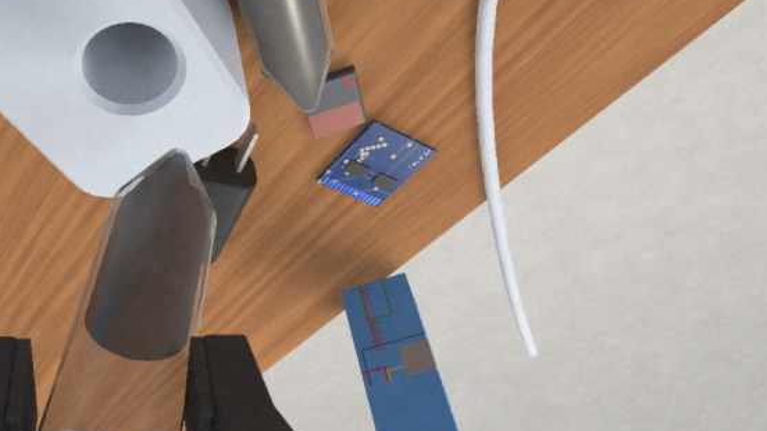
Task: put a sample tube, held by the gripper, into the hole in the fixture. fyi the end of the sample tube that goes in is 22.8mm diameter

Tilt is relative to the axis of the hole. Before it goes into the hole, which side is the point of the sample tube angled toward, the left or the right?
It's angled toward the right.
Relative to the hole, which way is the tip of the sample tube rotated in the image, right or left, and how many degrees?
Right, 12 degrees
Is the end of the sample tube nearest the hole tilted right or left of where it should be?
right
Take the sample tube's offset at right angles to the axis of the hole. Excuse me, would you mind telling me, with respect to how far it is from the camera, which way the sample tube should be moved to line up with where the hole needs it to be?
Nearer the camera
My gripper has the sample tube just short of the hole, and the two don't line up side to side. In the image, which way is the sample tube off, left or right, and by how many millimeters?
Right, 10.0 mm
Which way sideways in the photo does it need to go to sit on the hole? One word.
left
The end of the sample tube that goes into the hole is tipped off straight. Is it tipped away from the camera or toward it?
away
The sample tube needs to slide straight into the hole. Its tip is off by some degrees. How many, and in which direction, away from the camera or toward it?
5 degrees, away from the camera.
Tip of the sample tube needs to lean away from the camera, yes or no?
No
